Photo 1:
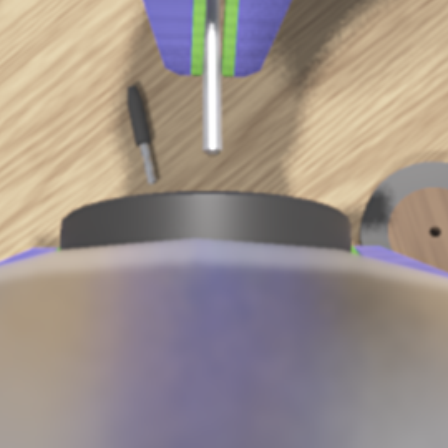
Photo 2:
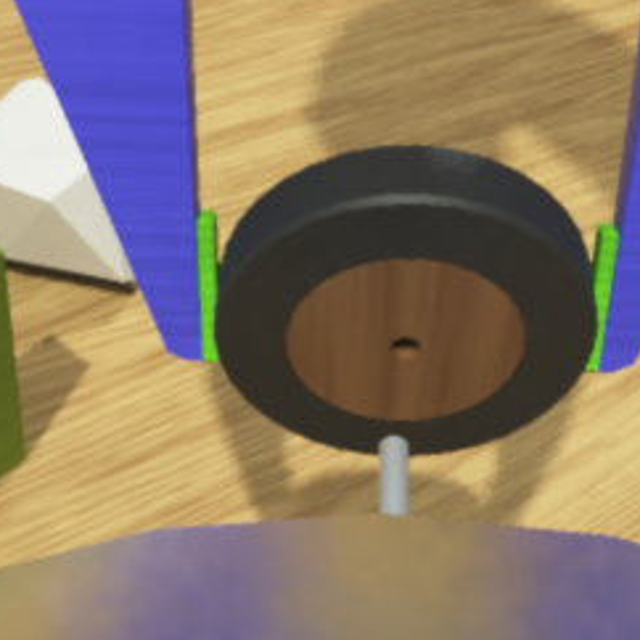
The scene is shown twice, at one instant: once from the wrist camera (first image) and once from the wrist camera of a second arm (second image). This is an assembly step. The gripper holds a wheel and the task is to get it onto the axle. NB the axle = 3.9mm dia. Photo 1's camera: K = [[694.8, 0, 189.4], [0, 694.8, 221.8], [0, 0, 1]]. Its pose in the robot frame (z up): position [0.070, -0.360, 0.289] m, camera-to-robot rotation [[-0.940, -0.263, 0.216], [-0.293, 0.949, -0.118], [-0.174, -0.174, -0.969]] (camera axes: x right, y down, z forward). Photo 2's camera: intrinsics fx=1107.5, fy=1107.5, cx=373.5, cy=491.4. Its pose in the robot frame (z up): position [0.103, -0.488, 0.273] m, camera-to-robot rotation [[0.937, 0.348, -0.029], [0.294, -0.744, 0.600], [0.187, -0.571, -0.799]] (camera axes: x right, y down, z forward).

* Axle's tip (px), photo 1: [212, 155]
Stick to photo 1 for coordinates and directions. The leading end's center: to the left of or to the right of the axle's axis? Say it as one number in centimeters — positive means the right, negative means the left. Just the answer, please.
-0.16
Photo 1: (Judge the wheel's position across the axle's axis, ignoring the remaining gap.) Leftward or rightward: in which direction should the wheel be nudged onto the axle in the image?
Rightward
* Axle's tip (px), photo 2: [393, 440]
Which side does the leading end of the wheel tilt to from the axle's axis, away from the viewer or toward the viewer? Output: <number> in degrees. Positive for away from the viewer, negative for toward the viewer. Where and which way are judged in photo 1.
0.0
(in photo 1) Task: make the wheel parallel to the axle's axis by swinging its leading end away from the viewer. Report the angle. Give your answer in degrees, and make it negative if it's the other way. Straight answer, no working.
0.0
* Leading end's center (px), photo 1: [204, 224]
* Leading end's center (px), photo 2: [405, 347]
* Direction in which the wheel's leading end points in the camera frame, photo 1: [0.00, -0.98, 0.20]
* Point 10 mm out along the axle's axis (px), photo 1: [212, 204]
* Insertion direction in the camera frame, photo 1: [0.00, -0.98, 0.20]
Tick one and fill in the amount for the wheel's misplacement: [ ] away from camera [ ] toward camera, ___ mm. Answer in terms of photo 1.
Toward camera, 2.6 mm
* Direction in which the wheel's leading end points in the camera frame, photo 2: [0.00, 0.83, -0.56]
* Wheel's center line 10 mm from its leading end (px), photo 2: [404, 296]
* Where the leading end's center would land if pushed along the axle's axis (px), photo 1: [204, 151]
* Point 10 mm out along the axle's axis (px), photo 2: [393, 383]
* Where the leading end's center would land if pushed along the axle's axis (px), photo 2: [406, 429]
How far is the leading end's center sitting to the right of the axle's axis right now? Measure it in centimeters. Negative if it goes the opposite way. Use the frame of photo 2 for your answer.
0.18
